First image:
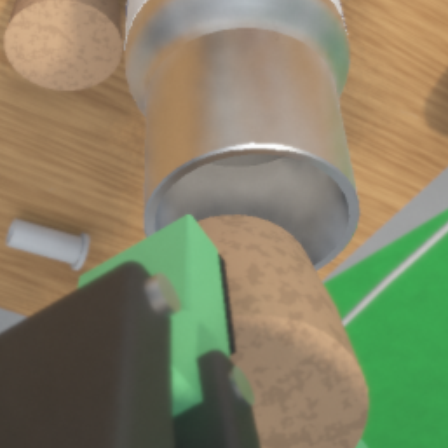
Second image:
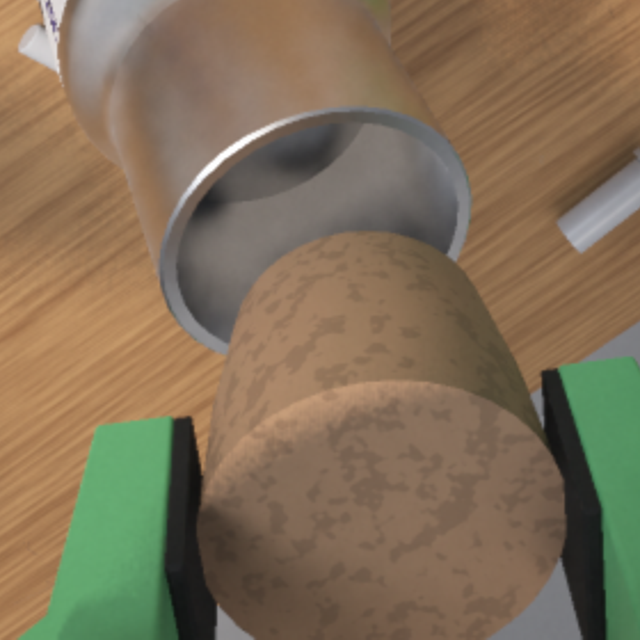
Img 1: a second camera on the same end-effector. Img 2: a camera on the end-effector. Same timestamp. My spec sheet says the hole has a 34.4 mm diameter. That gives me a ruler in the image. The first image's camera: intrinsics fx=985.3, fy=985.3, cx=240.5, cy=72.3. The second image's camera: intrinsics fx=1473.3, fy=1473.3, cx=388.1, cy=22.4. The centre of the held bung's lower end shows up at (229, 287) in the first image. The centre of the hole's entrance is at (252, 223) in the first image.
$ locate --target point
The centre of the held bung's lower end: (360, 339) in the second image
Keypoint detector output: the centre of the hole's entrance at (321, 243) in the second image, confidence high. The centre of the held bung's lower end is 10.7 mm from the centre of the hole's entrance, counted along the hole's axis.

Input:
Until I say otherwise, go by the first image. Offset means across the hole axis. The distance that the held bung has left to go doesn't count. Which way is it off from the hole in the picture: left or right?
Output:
Left
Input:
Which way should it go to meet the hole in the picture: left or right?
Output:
Right
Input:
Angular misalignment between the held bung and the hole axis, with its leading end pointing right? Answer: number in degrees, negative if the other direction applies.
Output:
-3
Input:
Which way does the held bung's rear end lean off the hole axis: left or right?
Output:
Right
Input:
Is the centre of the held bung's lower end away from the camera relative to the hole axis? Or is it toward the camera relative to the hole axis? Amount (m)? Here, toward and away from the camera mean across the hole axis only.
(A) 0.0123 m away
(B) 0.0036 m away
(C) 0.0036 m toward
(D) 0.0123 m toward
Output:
B
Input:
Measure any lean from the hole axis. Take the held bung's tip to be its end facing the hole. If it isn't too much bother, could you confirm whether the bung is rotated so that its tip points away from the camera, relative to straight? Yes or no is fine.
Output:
Yes
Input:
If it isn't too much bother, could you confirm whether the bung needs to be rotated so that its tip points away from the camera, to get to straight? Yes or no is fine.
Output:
No
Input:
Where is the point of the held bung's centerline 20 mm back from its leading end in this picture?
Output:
(239, 366)
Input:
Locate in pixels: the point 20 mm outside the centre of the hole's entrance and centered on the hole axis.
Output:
(260, 318)
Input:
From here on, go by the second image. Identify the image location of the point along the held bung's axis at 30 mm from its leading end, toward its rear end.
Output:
(383, 528)
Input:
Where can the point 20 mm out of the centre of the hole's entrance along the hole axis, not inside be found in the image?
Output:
(376, 362)
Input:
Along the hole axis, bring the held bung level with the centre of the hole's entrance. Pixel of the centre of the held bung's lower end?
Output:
(332, 278)
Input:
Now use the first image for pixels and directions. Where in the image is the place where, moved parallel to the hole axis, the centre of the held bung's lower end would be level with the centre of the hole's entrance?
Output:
(226, 238)
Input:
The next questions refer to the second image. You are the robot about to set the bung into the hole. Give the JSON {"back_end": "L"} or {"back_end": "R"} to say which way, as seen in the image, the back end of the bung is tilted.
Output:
{"back_end": "L"}
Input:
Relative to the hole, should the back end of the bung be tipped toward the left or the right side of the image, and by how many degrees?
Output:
Toward the right side, 11 degrees
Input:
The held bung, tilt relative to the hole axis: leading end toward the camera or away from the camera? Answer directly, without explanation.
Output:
Away
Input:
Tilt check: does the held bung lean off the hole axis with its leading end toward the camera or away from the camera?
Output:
Away
